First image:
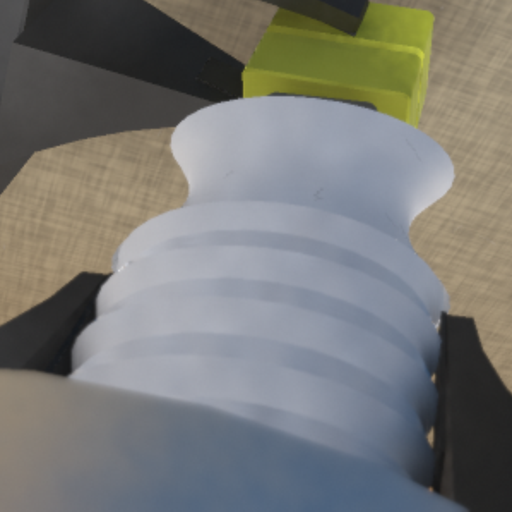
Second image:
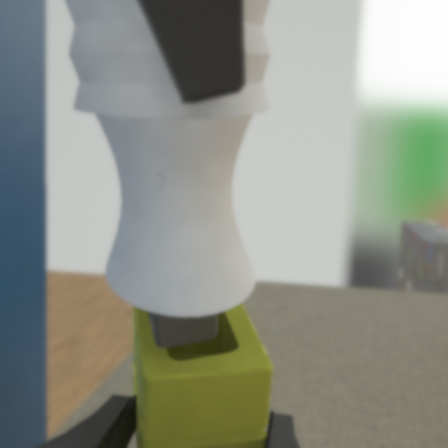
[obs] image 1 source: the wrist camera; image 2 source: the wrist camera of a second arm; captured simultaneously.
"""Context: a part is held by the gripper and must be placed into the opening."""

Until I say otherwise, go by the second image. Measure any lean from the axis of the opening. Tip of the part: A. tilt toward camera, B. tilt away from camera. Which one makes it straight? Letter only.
B
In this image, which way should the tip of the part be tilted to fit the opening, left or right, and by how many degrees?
Left, 4 degrees
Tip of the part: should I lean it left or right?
Left.
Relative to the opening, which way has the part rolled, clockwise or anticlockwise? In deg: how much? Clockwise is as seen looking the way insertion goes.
0 degrees
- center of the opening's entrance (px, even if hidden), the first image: (324, 130)
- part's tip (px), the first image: (321, 121)
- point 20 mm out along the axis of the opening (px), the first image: (284, 229)
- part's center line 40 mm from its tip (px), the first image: (263, 350)
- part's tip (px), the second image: (181, 324)
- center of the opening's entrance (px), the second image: (197, 329)
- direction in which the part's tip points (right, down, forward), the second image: [-0.01, 0.96, 0.30]
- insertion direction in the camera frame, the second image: [-0.08, 0.92, 0.37]
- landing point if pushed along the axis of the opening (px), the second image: (181, 330)
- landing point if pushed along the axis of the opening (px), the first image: (323, 116)
